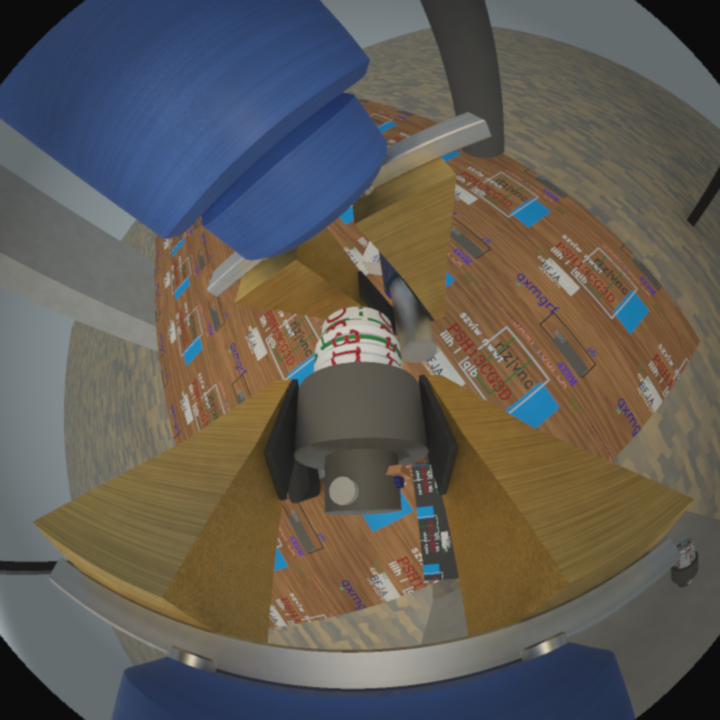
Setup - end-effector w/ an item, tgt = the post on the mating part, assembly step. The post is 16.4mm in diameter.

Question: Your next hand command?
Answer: Move the item 22.4 mm right and 24.8 mm away from the camera. Then push it straight on.
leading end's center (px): (357, 331)
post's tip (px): (418, 352)
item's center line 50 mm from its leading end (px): (362, 480)
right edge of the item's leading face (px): (391, 326)
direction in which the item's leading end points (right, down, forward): [-0.03, -0.82, 0.57]
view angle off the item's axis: 50 degrees
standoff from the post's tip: 5.5 mm
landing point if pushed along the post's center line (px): (356, 319)
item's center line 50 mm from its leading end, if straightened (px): (362, 480)
